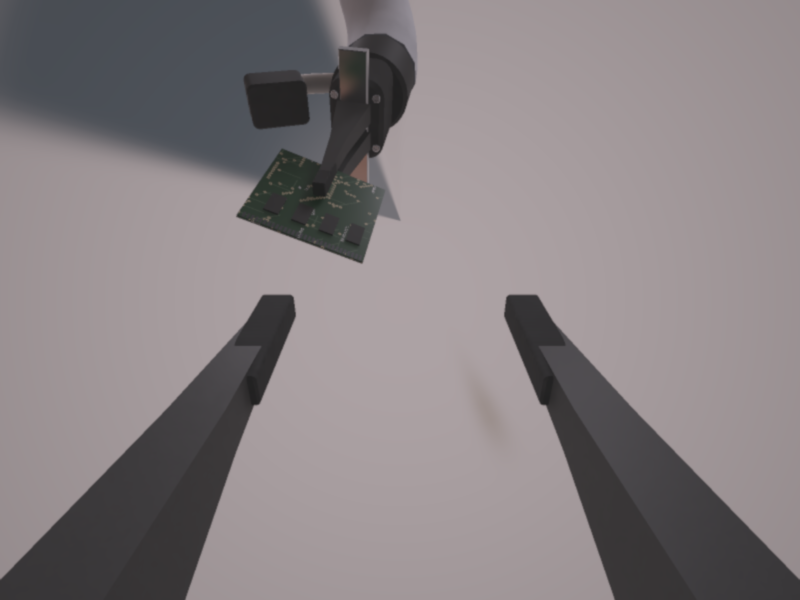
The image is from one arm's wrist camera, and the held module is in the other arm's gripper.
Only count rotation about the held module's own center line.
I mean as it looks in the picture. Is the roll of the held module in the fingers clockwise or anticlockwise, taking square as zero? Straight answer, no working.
Clockwise

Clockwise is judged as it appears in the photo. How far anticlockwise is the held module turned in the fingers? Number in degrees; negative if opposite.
-17

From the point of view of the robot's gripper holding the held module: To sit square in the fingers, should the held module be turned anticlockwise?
No
